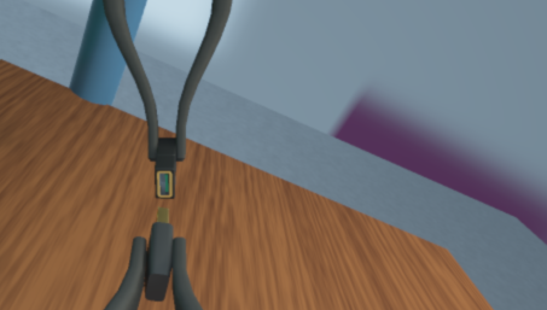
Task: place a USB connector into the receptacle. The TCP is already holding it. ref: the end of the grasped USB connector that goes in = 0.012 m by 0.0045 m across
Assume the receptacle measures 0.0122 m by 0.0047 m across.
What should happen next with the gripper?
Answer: Swing the USB connector's back end 3° towards the camera, pivoting on its tip. Twist it 10° counterclockwise, as seen from its back end. Move the USB connector 3 mm towards the camera. Then guide it straight in.
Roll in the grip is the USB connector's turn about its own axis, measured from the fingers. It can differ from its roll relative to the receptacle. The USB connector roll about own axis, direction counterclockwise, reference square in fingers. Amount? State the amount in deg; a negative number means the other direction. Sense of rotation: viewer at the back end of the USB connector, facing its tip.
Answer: -10
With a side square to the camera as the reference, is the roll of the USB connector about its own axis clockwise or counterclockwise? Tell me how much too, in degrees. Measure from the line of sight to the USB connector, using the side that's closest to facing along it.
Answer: 6° clockwise
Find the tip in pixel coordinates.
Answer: (161, 218)
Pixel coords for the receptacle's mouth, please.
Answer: (164, 184)
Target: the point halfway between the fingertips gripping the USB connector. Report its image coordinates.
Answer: (159, 246)
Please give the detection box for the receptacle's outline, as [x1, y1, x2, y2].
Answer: [159, 173, 169, 195]
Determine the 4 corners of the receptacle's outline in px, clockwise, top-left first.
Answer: (159, 173), (169, 173), (169, 195), (159, 195)
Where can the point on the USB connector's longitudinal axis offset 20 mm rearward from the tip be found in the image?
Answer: (159, 252)
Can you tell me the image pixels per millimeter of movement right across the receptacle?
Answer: 2.1
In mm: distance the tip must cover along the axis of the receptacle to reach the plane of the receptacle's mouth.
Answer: 22 mm
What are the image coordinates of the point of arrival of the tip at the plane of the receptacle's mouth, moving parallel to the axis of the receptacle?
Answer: (163, 189)
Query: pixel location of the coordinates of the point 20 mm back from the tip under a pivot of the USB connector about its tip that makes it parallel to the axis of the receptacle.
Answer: (158, 249)
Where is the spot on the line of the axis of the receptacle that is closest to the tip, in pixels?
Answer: (162, 212)
